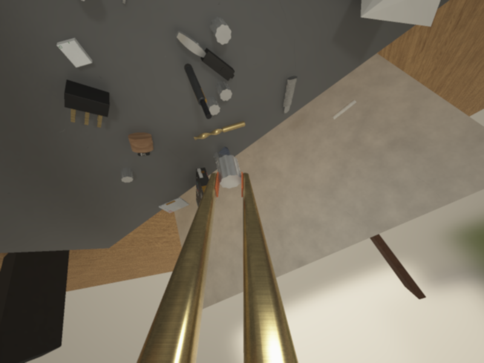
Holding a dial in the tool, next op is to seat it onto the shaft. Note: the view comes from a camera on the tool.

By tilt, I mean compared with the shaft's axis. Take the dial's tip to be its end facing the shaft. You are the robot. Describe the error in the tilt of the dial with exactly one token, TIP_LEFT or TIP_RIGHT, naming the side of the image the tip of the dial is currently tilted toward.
TIP_RIGHT
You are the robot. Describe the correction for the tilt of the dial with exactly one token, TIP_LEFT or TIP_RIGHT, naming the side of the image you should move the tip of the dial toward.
TIP_LEFT
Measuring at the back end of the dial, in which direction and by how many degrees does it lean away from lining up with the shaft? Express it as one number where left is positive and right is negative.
+8°
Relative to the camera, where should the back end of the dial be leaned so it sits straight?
Away from the camera
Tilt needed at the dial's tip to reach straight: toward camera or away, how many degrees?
Toward, 6°
